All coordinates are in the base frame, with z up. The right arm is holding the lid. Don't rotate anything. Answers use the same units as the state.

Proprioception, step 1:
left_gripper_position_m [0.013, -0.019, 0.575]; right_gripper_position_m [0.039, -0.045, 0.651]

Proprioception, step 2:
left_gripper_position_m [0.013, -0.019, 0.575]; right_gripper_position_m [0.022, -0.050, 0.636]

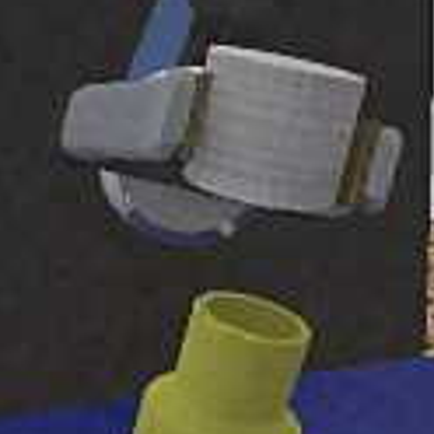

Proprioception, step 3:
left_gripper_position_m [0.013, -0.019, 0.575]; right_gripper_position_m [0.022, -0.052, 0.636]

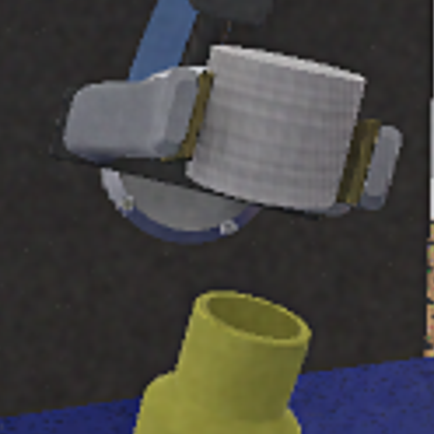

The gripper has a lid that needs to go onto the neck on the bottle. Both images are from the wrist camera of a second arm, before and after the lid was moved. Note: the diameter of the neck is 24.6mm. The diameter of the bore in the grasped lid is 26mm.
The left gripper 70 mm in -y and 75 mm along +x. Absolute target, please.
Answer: [0.088, -0.089, 0.575]
